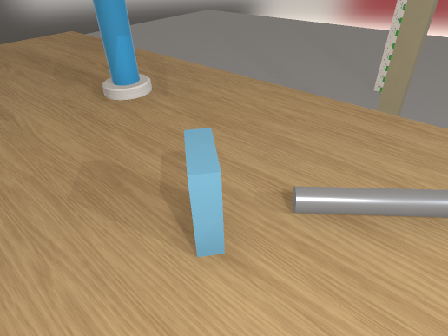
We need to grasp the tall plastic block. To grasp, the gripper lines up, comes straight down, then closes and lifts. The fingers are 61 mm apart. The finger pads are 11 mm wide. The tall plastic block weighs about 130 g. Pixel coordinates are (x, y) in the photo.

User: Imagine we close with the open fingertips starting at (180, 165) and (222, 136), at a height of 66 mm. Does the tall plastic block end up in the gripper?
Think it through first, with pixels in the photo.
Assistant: Way in: clear.
The fingers overlap it by 23 mm from their tips.
They meet a corner or a slope.
That's too steep for friction to hold.
Answer: No.
